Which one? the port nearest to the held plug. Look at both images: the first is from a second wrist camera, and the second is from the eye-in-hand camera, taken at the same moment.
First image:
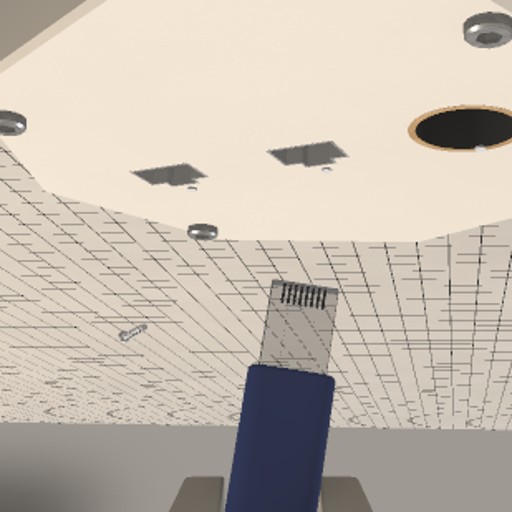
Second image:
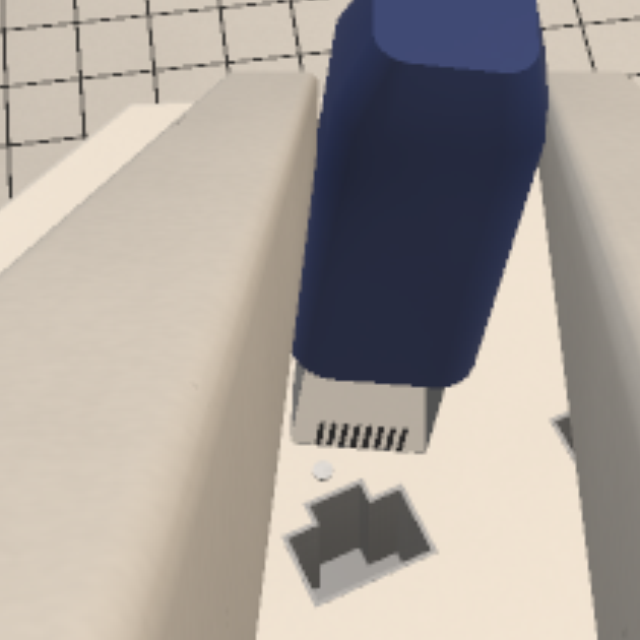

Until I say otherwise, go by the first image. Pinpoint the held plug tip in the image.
[305, 286]
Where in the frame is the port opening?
[307, 153]
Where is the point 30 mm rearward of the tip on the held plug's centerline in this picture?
[278, 461]
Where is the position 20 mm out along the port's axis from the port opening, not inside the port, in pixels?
[304, 259]
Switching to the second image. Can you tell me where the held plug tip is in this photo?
[358, 417]
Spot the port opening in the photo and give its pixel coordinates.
[359, 544]
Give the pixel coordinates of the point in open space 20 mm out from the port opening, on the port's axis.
[360, 449]
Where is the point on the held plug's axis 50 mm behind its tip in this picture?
[455, 17]
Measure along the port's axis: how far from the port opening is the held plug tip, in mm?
24.7 mm
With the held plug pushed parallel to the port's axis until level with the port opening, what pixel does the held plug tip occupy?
[357, 538]
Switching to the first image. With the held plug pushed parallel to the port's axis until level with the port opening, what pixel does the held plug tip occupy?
[308, 154]
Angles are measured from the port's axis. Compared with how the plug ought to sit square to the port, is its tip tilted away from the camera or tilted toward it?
Toward it
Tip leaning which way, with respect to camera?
Toward the camera.
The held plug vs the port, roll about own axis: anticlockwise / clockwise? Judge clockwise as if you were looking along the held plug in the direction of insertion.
clockwise
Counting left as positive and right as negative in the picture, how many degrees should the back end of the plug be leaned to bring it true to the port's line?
-7°
